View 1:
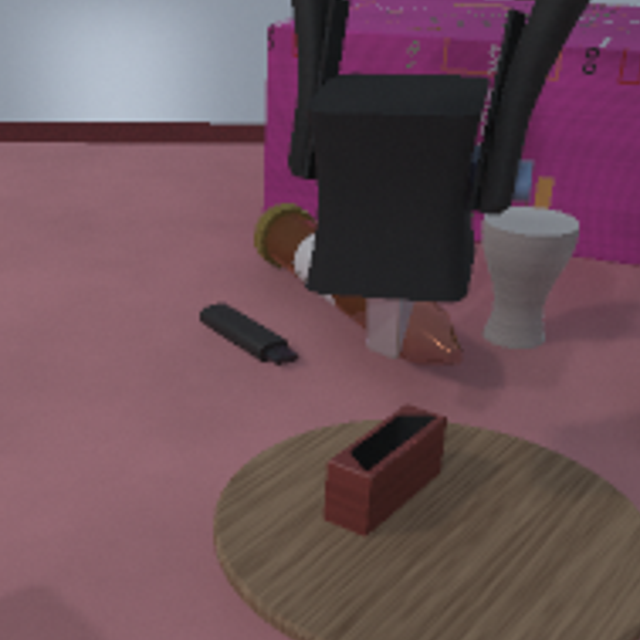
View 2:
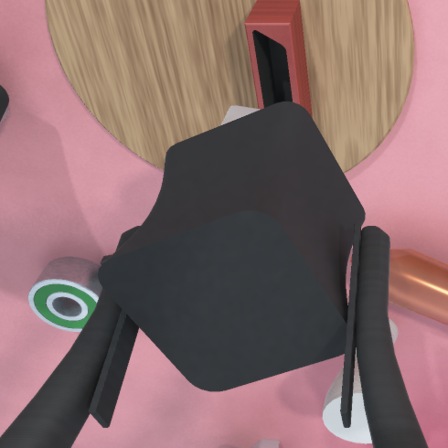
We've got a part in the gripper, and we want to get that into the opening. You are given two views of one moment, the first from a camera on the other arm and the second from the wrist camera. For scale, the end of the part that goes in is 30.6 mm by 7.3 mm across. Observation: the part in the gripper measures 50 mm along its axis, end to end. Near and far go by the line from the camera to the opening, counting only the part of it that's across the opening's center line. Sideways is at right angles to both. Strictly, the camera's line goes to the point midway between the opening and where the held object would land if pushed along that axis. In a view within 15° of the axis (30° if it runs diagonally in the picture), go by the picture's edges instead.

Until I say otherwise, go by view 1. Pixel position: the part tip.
(390, 329)
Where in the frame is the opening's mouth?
(389, 437)
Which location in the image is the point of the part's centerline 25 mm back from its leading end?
(395, 219)
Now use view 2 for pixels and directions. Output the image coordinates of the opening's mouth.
(276, 88)
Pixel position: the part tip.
(279, 154)
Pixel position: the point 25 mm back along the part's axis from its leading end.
(259, 219)
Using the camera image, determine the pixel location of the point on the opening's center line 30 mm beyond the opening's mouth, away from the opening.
(250, 153)
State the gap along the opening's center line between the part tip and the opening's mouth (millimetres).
23.8
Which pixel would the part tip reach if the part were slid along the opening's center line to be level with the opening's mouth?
(295, 102)
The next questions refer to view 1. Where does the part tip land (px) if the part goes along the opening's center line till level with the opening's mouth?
(381, 424)
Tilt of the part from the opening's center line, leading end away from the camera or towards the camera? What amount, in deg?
2° away
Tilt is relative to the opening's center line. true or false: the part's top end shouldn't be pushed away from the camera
false
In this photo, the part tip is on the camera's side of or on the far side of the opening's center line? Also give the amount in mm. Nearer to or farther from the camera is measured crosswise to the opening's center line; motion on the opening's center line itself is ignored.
5.8 mm to the far side
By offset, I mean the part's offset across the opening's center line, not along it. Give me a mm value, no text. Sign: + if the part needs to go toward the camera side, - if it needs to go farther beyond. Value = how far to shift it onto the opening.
5.8
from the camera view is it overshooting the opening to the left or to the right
to the left
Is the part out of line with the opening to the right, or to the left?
left
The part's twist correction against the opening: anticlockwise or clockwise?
The twist correction is clockwise.
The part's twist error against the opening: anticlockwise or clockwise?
The twist error is anticlockwise.
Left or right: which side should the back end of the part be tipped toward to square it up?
Right
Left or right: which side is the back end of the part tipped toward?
Left
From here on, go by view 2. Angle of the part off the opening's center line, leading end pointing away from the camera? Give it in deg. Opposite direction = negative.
3
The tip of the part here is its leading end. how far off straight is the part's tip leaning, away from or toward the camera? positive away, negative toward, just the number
+3°
